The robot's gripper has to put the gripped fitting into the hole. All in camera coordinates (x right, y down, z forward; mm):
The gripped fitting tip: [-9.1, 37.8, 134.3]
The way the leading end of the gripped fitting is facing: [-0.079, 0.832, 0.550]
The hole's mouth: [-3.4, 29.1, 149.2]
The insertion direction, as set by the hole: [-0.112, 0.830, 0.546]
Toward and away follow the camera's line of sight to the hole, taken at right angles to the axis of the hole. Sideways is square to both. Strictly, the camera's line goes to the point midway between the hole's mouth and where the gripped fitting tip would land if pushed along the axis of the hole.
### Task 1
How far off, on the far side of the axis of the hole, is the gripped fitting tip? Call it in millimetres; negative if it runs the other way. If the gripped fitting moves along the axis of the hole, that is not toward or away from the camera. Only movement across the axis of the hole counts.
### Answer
-17.6

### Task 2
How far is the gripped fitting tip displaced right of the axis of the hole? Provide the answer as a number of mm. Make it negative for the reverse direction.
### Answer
-4.8

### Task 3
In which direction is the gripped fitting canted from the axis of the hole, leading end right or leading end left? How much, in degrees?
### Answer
2° right
